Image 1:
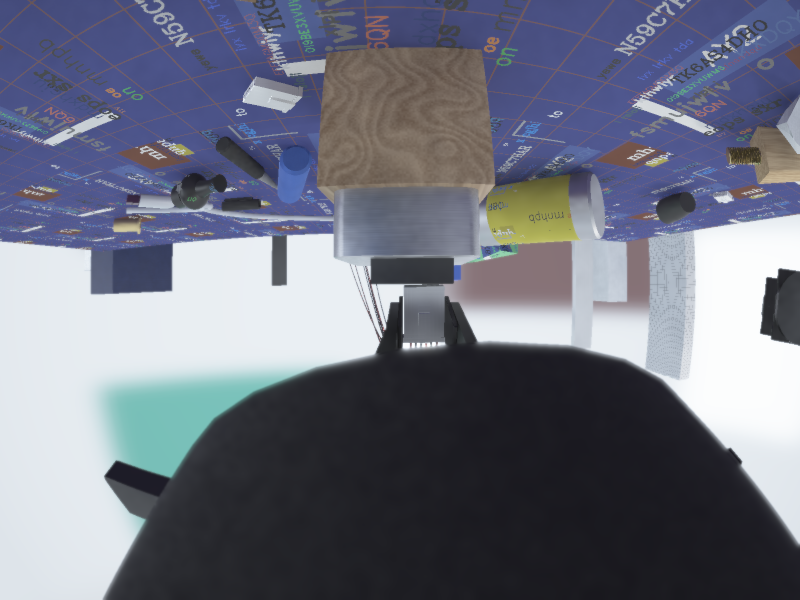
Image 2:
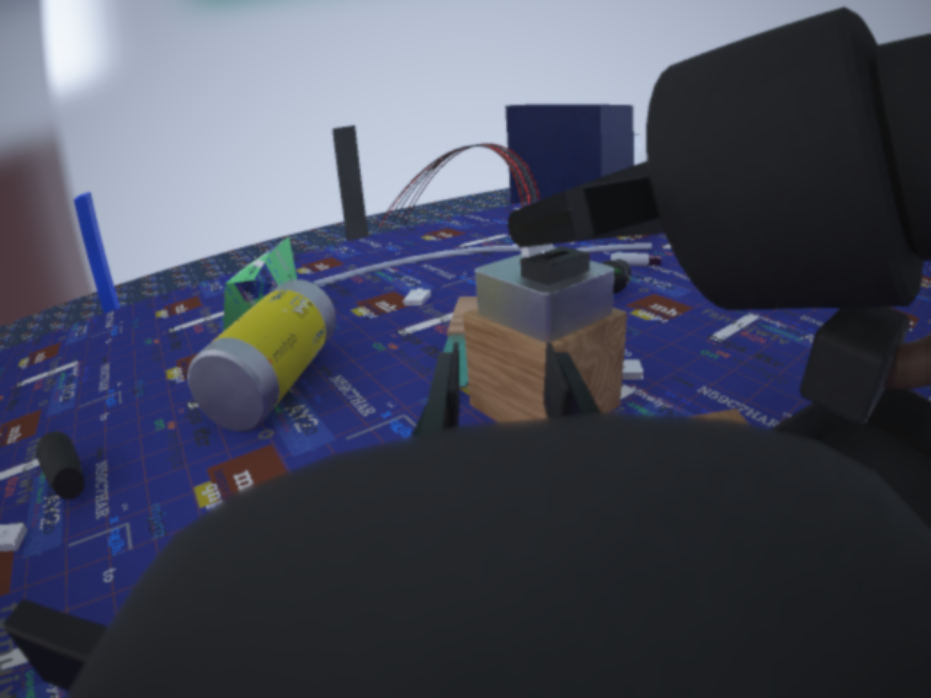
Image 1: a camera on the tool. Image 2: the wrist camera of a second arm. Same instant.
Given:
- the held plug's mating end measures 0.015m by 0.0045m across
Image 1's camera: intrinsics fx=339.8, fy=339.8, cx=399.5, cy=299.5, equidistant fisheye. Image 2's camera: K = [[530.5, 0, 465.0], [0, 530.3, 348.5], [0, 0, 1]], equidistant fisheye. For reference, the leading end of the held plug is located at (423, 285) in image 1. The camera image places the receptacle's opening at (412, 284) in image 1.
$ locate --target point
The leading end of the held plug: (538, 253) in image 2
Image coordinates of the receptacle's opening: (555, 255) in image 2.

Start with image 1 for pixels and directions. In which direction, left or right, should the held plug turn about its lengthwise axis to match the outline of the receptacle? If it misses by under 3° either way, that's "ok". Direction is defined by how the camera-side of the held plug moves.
ok

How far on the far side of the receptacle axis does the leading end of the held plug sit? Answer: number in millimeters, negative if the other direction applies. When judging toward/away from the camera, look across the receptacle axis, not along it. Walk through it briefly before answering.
Image 1: leading end at (423, 285), receptacle at (412, 284)
Image 2: leading end at (538, 253), receptacle at (555, 255)
Let g be the gap along the axis, d the offset away from image 1's camera, and s the offset to the right in image 1
s ≈ 4.1 mm
In image 1 it looks 0.4 mm out along the axis: 1.0 g = 0.4
In image 2 it looks -7.8 mm across the axis (right is positive): -0.74 d - 0.67 s = -7.8
Solving: g = 0.4 mm, d = 6.8 mm
=> 6.8

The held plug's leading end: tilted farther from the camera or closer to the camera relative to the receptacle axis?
Closer

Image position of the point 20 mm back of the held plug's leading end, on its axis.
(423, 337)

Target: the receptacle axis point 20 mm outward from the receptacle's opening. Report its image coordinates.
(412, 340)

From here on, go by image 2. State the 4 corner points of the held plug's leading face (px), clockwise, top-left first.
(522, 256), (546, 249), (553, 250), (529, 257)

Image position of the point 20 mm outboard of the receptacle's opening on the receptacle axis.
(554, 210)

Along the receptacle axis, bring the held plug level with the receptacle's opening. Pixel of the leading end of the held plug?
(538, 254)

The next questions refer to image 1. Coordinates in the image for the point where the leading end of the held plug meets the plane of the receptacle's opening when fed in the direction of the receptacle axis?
(423, 284)

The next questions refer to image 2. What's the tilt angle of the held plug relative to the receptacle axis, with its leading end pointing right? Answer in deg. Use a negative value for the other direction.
6

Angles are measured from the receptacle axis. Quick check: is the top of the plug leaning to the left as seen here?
Yes.

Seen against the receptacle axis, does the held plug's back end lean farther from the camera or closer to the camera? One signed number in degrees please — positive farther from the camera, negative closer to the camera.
6

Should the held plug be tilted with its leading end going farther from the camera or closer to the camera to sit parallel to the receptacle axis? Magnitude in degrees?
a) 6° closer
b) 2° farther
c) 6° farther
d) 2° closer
c
